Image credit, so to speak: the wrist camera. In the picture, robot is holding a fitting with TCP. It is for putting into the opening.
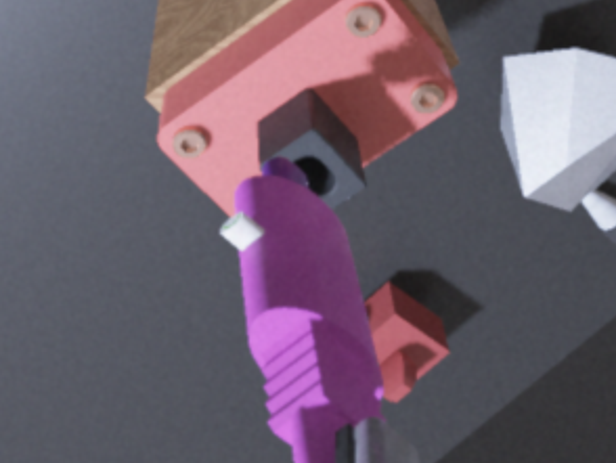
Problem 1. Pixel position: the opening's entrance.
(313, 177)
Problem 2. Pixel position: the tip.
(283, 174)
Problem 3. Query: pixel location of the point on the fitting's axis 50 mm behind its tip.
(322, 389)
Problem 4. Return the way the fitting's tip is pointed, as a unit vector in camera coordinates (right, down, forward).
[-0.15, -0.46, 0.87]
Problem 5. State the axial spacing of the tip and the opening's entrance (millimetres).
11.6 mm
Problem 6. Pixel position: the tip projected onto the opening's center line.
(317, 215)
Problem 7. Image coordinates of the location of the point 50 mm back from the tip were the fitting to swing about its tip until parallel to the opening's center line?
(300, 389)
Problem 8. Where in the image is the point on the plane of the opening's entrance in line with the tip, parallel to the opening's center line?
(281, 138)
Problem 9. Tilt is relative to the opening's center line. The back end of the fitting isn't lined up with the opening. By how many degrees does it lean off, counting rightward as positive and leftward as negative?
+3.3°
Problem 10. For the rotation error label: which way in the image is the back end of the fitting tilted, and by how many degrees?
Right, 3.3°
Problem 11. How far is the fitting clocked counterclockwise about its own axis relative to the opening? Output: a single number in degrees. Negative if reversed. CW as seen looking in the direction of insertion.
3.2
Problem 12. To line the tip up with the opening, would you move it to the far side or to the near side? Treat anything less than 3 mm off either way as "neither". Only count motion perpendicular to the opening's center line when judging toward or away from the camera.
Far side
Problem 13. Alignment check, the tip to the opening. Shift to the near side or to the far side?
Far side
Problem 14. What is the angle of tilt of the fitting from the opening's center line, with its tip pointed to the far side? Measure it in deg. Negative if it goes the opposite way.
-0.7
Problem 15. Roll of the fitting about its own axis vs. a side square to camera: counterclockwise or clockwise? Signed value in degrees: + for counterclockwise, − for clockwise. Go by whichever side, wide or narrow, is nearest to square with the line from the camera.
32.5
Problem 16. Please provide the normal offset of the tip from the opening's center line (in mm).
10.5 mm
